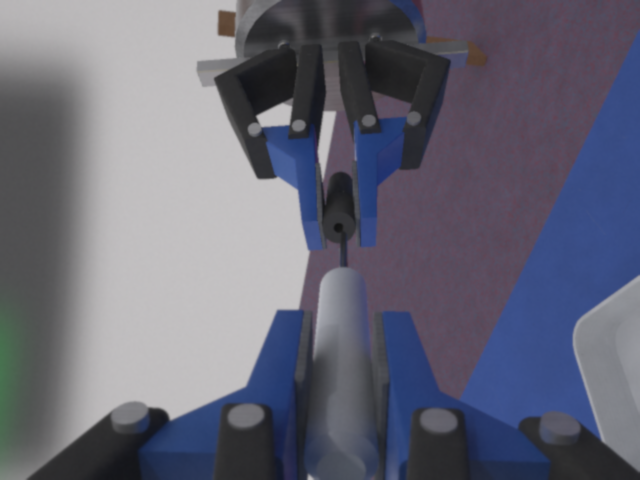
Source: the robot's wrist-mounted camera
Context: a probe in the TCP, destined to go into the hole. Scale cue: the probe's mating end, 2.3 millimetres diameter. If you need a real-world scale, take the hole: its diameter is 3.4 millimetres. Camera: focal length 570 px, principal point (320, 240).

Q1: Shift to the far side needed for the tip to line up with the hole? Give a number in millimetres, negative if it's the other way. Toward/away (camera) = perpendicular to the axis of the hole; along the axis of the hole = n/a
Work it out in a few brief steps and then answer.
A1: Tip at (343, 231), hole at (338, 227)
Gap along the axis ≈ 4.6 mm
Pushed straight in, it lands at (343, 227)
Its miss has a component of 0.9 px to the near side
Scale that way ≈ 3.02 px/mm
Offset = 0.9 / 3.02 = 0.3 mm
Answer: 0.3
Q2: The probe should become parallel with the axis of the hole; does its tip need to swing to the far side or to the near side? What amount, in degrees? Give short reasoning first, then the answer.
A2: Tip at (343, 231)
50 mm back along its center line: (342, 309)
If it were straight, that would be at (343, 299)
The difference has a component of 10.0 px to the far side
At about 4.02 px/mm, that's 10.0 / 4.02 = 2.5 mm
Its rear end leans asin(2.5 / 50) = 3° that way, so its tip points to the near side
Answer: 3 deg to the far side
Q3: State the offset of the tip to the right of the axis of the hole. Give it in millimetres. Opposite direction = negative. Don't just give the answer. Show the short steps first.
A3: Tip at (343, 231), hole at (338, 227)
Gap along the axis ≈ 4.6 mm
Pushed straight in, it lands at (343, 227)
Its miss has a component of 5.1 px right
Scale that way ≈ 3.16 px/mm
Offset = 5.1 / 3.16 = 1.6 mm
Answer: 1.6
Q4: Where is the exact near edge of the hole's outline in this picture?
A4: (338, 222)
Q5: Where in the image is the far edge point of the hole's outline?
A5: (338, 233)
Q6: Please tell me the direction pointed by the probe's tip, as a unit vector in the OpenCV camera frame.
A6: [0.04, -0.37, 0.93]
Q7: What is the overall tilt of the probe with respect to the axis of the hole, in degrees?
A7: 3
